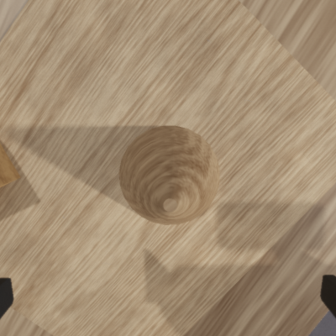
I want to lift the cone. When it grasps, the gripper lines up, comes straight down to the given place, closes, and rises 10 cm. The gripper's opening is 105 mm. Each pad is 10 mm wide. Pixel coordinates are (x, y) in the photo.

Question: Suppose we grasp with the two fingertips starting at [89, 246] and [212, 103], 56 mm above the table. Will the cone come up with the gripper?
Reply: No.
